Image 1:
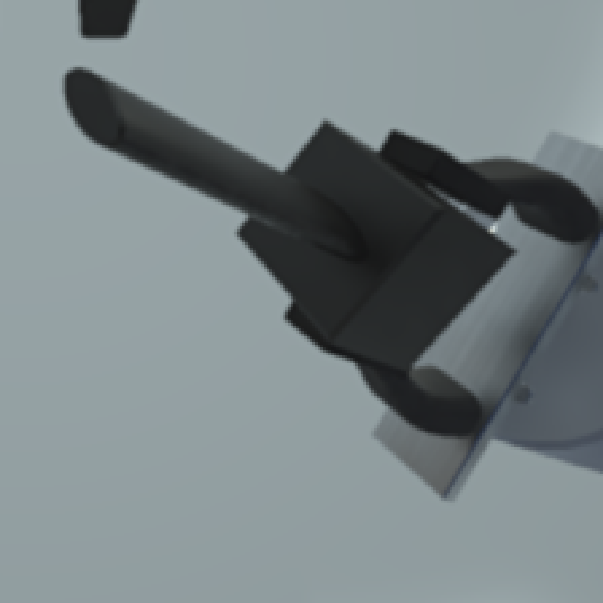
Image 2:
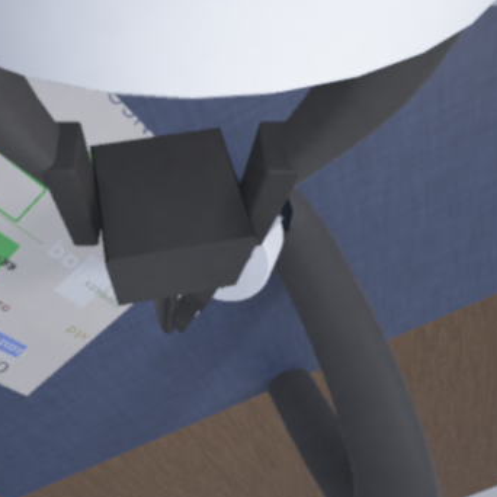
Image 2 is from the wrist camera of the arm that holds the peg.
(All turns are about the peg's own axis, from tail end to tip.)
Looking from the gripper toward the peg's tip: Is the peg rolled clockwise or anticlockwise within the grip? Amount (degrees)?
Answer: Anticlockwise, 11°
